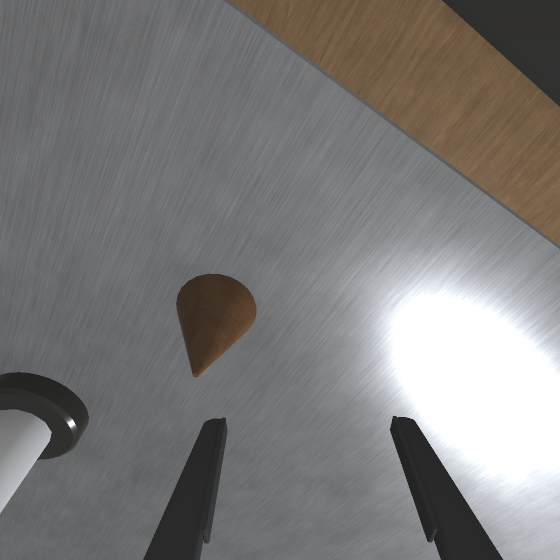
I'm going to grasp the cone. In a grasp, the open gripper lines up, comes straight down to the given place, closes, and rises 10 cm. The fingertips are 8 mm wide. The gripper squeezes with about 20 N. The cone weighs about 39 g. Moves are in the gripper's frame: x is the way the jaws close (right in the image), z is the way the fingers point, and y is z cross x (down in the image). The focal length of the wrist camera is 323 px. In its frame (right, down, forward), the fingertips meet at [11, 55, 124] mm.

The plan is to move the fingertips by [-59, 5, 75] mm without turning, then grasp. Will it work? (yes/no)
no

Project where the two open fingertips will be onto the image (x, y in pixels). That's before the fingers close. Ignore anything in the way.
[148, 322] and [253, 321]

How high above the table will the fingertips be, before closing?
43 mm

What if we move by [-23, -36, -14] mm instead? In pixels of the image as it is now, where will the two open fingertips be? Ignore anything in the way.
[132, 382] and [345, 380]

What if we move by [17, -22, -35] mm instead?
[265, 482] and [512, 480]
